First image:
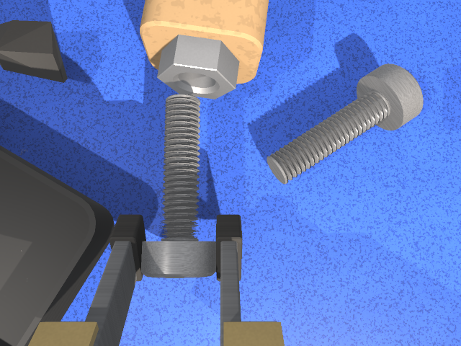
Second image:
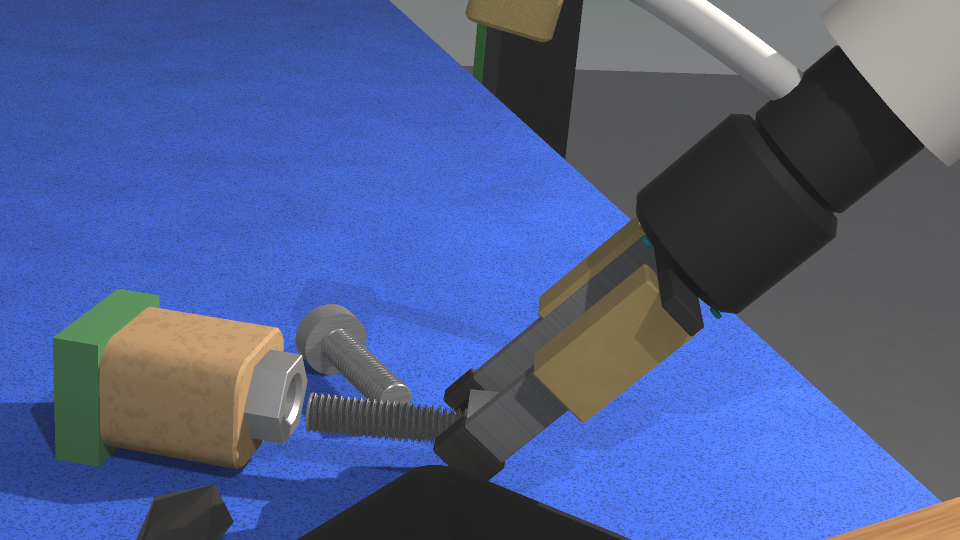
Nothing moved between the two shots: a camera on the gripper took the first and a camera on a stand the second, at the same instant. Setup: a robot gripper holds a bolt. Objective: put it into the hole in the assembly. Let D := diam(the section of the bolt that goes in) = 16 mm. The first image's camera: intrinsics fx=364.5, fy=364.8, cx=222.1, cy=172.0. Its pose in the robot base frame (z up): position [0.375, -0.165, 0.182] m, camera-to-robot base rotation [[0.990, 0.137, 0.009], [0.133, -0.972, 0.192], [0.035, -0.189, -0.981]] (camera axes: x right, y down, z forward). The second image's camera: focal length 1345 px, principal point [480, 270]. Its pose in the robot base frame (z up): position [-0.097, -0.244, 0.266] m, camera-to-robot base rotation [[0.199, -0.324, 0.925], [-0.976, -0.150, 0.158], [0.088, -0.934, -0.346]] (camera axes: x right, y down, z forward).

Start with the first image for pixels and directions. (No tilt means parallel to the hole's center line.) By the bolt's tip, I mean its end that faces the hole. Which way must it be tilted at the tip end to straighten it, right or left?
right
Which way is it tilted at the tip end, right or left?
left
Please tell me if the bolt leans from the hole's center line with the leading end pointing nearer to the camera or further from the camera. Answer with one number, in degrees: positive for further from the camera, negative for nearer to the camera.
1
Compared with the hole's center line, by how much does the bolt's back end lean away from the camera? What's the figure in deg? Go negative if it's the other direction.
-1
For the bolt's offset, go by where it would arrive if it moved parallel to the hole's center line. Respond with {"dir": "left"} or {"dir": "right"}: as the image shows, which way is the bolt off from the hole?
{"dir": "left"}
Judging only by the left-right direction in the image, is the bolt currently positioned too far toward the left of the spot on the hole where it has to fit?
Yes
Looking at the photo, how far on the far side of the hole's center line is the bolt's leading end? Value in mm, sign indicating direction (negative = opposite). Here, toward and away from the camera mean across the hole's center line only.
2
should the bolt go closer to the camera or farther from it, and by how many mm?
closer to the camera, 2 mm
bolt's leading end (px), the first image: [183, 100]
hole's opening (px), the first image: [196, 83]
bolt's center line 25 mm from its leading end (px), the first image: [181, 154]
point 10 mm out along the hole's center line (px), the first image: [193, 104]
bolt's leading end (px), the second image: [308, 412]
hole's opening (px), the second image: [293, 399]
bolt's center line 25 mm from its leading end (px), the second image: [372, 418]
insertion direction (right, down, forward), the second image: [-0.98, -0.15, 0.16]
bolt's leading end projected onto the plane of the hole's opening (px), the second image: [289, 408]
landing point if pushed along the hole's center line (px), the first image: [185, 83]
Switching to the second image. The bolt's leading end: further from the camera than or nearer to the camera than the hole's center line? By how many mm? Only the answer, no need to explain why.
3 mm nearer
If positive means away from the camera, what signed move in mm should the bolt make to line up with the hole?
+3 mm
